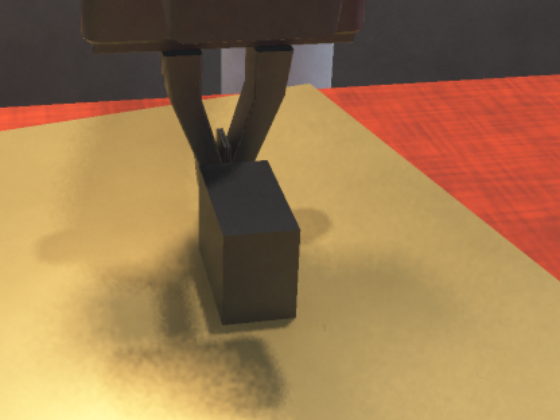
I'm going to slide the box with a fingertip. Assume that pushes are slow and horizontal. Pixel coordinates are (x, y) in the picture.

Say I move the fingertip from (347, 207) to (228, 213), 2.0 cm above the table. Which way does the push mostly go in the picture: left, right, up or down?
left

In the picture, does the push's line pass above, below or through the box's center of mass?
Above it

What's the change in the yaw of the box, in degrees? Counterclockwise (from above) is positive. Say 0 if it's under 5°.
45
